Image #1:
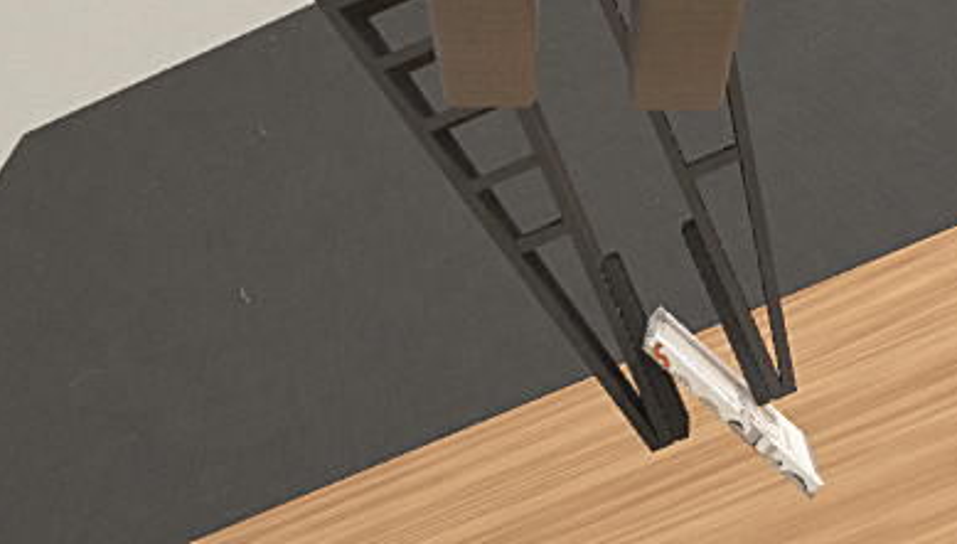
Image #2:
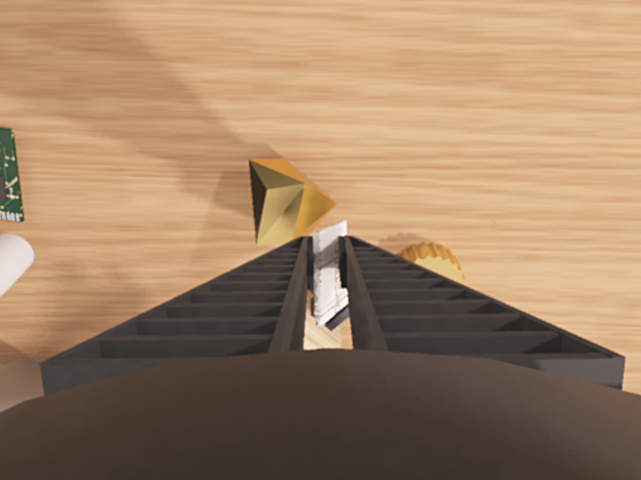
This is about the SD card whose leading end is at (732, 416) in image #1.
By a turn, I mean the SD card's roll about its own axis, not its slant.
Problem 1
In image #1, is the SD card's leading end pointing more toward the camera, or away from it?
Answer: Toward

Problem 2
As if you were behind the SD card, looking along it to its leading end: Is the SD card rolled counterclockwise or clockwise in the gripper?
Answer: Clockwise

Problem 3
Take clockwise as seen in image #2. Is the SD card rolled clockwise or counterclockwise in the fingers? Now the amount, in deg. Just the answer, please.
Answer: 25 deg clockwise

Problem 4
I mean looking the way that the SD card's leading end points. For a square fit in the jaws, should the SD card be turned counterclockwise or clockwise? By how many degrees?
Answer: 25 deg counterclockwise

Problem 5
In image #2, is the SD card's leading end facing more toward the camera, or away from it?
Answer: Away
